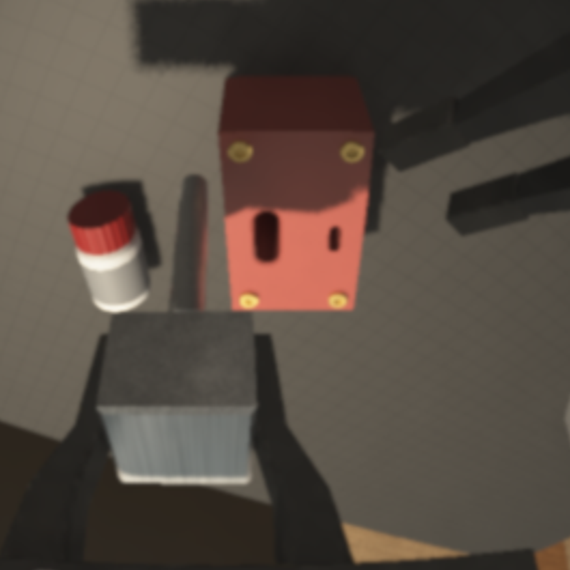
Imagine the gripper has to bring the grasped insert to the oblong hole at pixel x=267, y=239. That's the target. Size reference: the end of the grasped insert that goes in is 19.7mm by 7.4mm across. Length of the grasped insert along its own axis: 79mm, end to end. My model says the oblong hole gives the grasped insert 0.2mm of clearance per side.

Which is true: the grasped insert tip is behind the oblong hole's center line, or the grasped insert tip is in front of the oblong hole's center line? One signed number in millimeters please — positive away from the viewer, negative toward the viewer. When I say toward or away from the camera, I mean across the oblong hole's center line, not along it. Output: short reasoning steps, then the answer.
Tip at [195, 203], oblong hole at [267, 239]
Gap along the axis ≈ 0.4 mm
Pushed straight in, it lands at [195, 202]
Its miss has a component of 31.7 px toward the viewer
Scale that way ≈ 2.74 px/mm
Offset = 31.7 / 2.74 = 11.6 mm
=> -11.6
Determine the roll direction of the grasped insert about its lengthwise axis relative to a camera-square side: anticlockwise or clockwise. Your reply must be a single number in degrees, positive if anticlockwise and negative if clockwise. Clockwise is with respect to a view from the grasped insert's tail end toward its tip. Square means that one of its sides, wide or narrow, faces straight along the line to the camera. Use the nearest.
5
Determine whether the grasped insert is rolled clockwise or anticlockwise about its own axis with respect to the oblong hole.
Clockwise
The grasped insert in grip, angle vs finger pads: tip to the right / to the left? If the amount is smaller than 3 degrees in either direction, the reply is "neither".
neither
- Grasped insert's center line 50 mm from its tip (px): [186, 337]
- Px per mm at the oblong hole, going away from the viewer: 2.6
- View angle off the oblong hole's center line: 39 degrees
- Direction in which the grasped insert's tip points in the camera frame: [0.00, -0.80, 0.60]
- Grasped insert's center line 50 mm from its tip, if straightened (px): [175, 338]
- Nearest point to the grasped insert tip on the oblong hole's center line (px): [267, 239]
